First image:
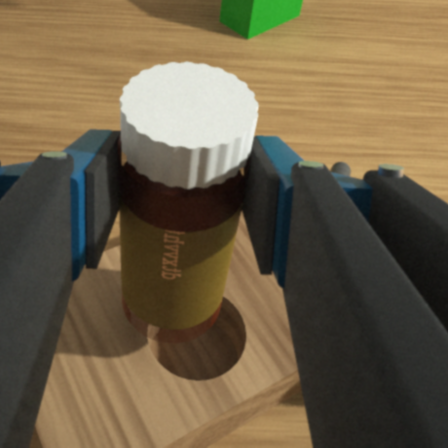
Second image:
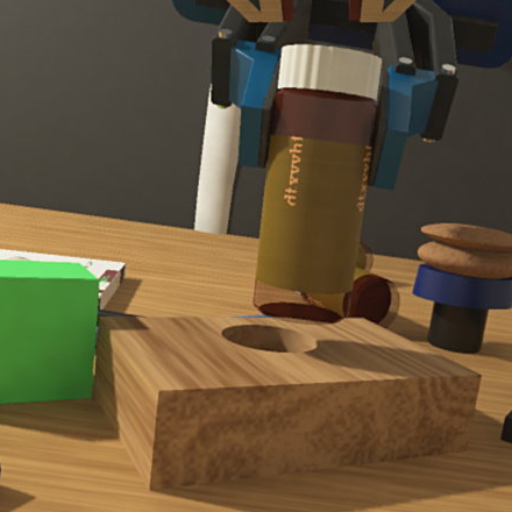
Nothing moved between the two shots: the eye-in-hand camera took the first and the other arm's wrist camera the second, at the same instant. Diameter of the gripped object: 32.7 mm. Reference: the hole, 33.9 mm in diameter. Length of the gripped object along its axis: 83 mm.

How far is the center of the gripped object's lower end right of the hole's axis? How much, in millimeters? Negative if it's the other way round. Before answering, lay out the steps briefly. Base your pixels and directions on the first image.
Leading end at (171, 300), hole at (197, 331)
Gap along the axis ≈ 11.4 mm
Pushed straight in, it lands at (170, 317)
Its miss has a component of 28.1 px left
Scale that way ≈ 2.91 px/mm
Offset = 28.1 / 2.91 = 9.7 mm
So: -9.7
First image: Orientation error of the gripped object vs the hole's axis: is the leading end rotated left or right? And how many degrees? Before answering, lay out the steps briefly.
Leading end at (171, 300)
50 mm back along its center line: (180, 199)
If it were straight, that would be at (178, 202)
The difference has a component of 2.2 px right
At about 3.76 px/mm, that's 2.2 / 3.76 = 0.6 mm
Its rear end leans asin(0.6 / 50) = 1° that way, so its leading end points left
So: left, 1°
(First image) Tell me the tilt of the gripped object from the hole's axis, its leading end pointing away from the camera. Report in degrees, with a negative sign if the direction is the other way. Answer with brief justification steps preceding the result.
Leading end at (171, 300)
50 mm back along its center line: (180, 199)
If it were straight, that would be at (178, 202)
The difference has a component of 3.2 px away from the camera
At about 2.87 px/mm, that's 3.2 / 2.87 = 1.1 mm
Its rear end leans asin(1.1 / 50) = 1° that way, so its leading end points towards the camera
So: -1
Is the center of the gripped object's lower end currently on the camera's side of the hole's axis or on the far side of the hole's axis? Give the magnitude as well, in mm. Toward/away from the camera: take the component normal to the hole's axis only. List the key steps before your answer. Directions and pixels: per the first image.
The first image: leading end at (171, 300), hole at (197, 331)
The second image: leading end at (300, 312), hole at (269, 337)
Let g be the gap along the axis, d the offset away from the first image's camera, and s the offset to the right in the first image
s ≈ -9.7 mm
In the first image it looks 8.5 mm out along the axis: 0.46 g + 0.89 d + 0.05 s = 8.5
In the second image it looks 9.6 mm out along the axis: 0.97 g - 0.26 d + 0.03 s = 9.6
Solving: g = 11.3 mm, d = 4.2 mm
So: far side, 4.2 mm
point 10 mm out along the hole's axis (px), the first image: (199, 316)
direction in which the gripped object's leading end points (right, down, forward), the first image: [-0.07, 0.71, 0.70]
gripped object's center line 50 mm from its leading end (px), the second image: (318, 162)
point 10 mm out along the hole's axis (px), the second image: (273, 310)
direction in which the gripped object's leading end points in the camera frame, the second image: [-0.12, 0.97, 0.22]
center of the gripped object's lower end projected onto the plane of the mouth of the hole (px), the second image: (295, 345)
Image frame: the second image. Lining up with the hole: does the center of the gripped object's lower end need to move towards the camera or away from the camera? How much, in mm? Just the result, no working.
away, 5.1 mm
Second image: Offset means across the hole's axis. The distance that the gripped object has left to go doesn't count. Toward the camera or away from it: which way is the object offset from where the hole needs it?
Toward
